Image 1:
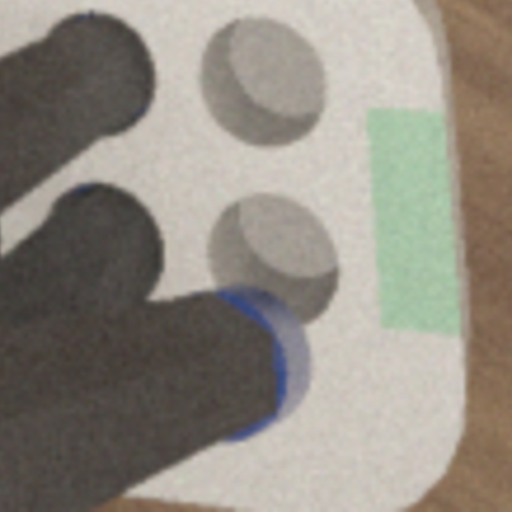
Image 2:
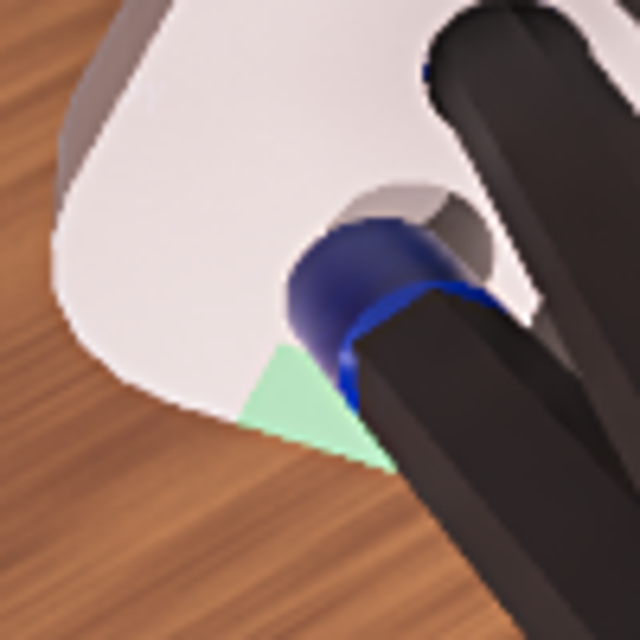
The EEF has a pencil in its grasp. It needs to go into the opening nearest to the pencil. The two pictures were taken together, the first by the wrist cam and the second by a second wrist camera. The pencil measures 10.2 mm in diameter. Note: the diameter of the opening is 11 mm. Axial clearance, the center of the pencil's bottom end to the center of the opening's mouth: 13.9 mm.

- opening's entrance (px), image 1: (272, 261)
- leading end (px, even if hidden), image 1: (248, 354)
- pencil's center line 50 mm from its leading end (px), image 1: (96, 407)
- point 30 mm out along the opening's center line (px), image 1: (228, 343)
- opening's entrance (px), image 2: (408, 257)
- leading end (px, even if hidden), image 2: (369, 288)
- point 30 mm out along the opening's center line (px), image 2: (467, 411)
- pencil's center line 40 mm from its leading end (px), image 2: (593, 544)
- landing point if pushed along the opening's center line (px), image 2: (349, 224)
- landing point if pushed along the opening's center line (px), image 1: (267, 315)
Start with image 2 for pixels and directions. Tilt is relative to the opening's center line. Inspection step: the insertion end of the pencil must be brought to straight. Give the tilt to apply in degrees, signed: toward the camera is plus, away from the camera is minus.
-4°
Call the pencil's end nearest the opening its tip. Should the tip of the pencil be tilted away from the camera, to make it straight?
Yes
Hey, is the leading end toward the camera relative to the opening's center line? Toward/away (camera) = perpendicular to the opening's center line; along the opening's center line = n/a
yes
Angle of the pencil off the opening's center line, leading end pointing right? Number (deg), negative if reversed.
-9
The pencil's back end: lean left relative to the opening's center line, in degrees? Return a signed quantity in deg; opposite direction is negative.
-9
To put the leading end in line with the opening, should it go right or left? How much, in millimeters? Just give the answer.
right, 2.8 mm
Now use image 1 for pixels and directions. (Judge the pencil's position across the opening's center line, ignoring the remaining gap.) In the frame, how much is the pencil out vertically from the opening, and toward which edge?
4.4 mm, toward the bottom edge
